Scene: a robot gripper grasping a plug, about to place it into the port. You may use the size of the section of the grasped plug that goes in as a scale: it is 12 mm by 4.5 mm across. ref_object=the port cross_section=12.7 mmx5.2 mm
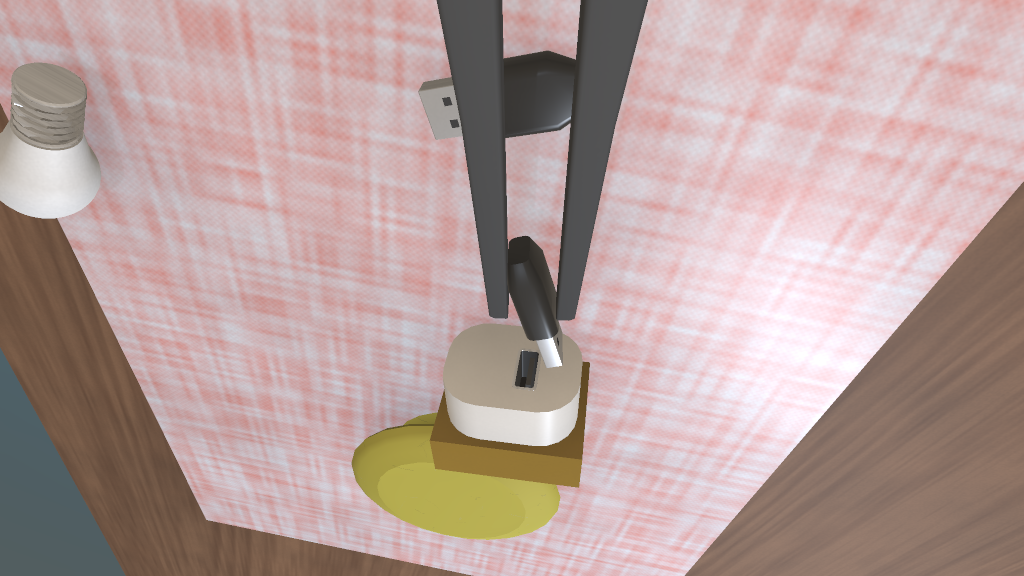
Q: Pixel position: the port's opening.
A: [527, 368]
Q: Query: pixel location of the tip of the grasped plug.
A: [554, 350]
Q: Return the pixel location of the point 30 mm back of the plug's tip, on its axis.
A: [523, 264]
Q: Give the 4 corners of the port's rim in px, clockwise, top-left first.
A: [521, 350], [539, 352], [533, 388], [514, 386]
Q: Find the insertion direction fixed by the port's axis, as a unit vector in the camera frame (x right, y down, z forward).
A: [0.02, 0.72, 0.69]
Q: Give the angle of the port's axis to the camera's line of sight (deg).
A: 39°
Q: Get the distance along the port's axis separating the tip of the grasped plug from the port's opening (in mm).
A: 10.8 mm
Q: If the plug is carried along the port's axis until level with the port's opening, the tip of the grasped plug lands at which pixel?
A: [553, 375]
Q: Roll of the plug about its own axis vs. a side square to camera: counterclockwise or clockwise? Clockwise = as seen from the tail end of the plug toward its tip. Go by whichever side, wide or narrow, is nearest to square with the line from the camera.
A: Clockwise
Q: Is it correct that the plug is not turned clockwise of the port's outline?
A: Yes
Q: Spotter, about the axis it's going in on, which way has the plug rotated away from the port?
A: Counterclockwise
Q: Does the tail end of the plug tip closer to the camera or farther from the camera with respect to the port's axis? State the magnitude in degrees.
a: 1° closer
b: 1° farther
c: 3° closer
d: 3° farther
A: d
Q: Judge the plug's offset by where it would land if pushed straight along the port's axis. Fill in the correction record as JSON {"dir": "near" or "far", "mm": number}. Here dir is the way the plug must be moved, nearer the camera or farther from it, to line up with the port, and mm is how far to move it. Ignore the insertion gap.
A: {"dir": "far", "mm": 2.1}
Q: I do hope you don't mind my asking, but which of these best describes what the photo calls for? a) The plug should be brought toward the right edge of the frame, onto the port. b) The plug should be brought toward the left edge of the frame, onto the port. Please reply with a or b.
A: b
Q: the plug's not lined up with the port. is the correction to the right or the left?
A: to the left
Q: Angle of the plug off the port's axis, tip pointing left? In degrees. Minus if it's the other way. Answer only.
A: -15
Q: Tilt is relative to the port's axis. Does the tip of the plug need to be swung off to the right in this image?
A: No.
